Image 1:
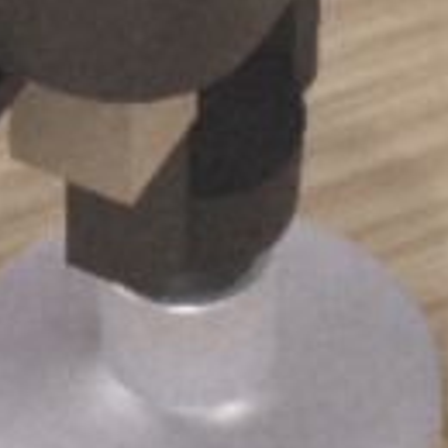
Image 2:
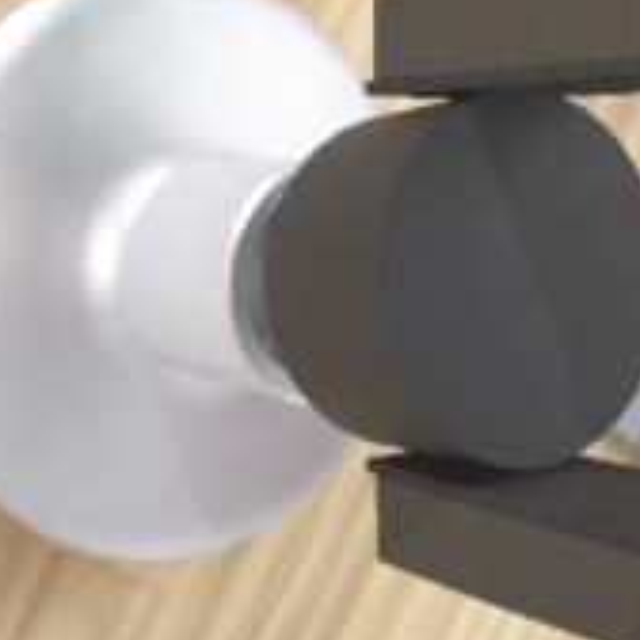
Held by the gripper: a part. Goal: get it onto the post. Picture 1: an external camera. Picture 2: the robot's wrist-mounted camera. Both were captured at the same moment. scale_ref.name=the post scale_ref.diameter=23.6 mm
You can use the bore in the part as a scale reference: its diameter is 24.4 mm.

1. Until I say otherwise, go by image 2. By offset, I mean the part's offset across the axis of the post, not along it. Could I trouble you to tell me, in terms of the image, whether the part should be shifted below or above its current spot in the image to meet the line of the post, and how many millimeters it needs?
Below, 1 mm
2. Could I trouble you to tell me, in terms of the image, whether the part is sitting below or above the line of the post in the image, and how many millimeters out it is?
Above, 1 mm
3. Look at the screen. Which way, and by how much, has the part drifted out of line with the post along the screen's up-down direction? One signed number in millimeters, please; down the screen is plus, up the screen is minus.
-1 mm
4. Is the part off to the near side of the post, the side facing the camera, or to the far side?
near
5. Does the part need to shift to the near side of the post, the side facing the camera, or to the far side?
far
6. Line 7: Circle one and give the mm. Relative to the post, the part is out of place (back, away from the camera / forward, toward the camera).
Forward, toward the camera, 2 mm
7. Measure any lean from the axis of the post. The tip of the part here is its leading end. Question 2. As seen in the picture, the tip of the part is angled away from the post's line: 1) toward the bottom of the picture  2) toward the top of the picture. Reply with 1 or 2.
1
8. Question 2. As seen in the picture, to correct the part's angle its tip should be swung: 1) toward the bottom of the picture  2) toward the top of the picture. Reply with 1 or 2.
2
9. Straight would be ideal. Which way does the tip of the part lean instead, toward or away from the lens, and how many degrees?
Away from the lens, 8°
